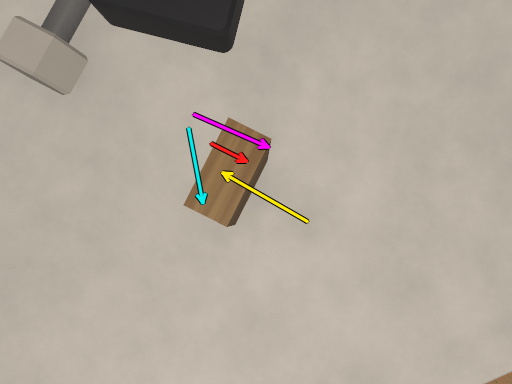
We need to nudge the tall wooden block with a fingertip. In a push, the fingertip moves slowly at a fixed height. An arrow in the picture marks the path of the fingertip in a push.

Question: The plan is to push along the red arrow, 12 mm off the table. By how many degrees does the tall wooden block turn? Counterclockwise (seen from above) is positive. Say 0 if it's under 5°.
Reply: -35
